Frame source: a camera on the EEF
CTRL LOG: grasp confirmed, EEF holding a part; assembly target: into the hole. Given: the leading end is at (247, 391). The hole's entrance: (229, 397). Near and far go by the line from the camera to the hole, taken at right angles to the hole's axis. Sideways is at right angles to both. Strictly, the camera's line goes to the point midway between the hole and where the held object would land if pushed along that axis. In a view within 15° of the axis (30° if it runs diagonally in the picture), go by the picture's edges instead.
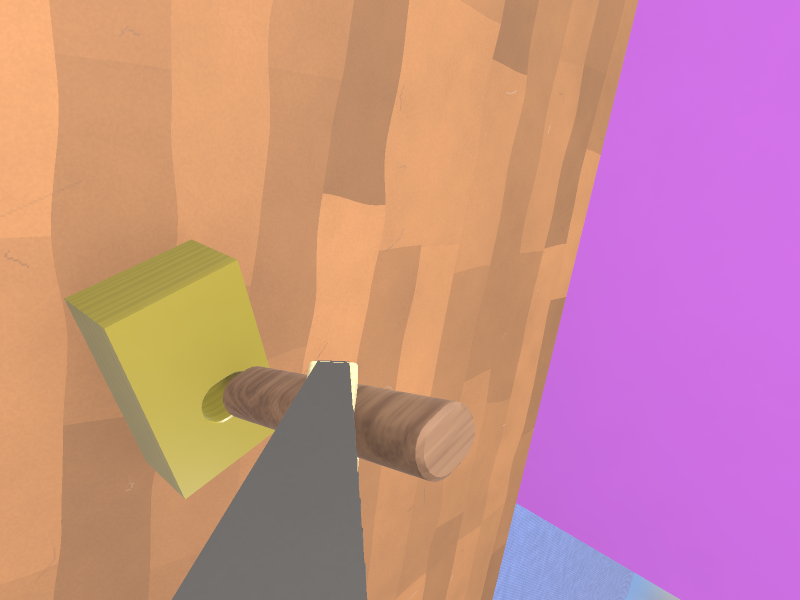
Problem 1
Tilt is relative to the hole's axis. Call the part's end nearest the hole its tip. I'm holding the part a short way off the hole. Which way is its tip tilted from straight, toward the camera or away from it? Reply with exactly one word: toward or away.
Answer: away

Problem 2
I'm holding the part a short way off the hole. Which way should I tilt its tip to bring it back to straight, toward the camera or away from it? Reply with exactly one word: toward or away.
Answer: toward

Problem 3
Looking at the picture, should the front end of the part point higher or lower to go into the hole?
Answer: higher

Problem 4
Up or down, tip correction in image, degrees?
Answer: Up 8.9°

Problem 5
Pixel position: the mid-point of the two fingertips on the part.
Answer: (336, 406)

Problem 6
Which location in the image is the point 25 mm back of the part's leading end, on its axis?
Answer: (303, 405)

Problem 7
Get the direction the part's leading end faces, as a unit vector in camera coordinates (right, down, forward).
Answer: [-0.67, 0.00, 0.74]

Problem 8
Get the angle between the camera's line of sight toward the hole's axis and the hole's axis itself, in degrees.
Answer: 43.1 degrees

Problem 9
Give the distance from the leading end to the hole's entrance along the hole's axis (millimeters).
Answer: 6 mm

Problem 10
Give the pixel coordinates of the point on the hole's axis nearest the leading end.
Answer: (242, 406)

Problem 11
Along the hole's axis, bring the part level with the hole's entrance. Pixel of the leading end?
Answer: (234, 382)
